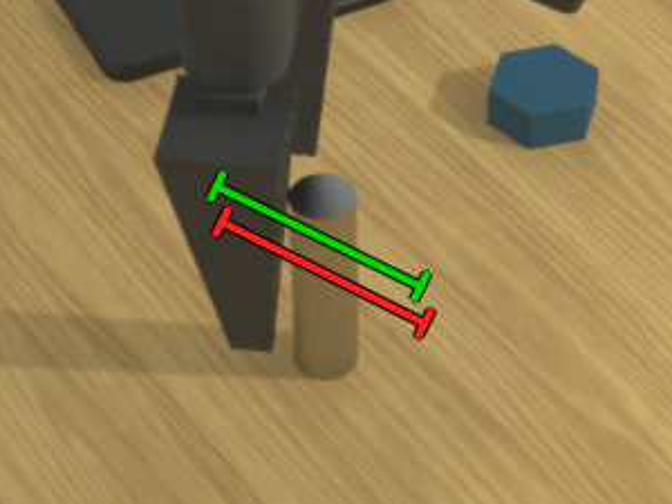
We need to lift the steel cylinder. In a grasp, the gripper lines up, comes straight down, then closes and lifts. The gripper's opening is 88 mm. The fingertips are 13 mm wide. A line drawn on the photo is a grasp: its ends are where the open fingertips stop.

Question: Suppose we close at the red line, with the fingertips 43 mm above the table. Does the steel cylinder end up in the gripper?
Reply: Yes
